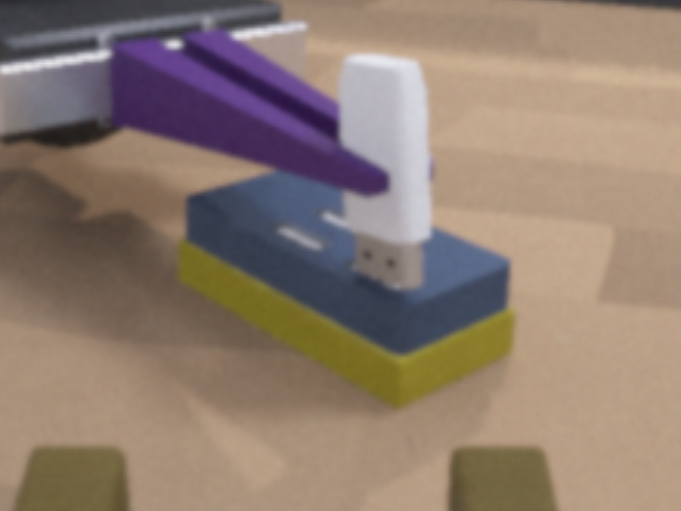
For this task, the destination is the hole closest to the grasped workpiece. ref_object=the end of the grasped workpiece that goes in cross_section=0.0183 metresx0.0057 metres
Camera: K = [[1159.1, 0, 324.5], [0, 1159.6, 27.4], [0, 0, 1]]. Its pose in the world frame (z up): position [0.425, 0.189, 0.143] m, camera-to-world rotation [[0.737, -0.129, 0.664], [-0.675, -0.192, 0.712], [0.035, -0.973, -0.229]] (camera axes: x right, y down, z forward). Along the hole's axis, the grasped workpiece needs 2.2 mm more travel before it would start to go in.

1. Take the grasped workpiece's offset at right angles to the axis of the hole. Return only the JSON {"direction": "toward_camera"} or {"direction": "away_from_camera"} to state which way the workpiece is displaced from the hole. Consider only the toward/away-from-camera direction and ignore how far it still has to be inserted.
{"direction": "toward_camera"}
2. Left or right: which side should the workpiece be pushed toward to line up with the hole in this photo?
left
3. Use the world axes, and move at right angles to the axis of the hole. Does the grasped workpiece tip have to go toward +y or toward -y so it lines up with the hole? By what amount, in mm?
+y, 6 mm
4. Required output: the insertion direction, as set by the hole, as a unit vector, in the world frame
[0.00, 0.00, -1.00]
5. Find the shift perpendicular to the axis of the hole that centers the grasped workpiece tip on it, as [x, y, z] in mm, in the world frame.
[3.0, 6.4, 0.0]
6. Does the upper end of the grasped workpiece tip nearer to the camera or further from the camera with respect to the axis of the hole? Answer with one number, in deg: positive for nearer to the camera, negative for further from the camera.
-5
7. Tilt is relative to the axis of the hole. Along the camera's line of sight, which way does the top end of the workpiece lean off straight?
Away from the camera
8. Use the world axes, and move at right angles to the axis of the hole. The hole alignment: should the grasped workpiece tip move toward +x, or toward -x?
+x
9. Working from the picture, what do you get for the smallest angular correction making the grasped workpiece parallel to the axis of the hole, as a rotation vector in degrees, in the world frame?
[7, 0, 0]
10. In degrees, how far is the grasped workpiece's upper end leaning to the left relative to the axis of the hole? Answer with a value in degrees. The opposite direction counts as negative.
5
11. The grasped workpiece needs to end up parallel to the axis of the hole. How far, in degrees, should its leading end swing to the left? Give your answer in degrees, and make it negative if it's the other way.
5
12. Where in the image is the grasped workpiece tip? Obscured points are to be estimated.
(389, 277)
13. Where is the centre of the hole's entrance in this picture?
(378, 273)
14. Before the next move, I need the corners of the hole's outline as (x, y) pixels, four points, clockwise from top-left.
(340, 263), (359, 256), (416, 283), (397, 291)
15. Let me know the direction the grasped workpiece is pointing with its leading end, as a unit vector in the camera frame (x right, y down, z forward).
[0.05, 0.99, 0.14]
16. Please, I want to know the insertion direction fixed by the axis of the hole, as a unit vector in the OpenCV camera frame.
[-0.04, 0.97, 0.23]
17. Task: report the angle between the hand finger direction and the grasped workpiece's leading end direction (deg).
83°
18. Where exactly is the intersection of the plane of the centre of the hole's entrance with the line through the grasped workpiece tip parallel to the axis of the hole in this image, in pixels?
(388, 286)
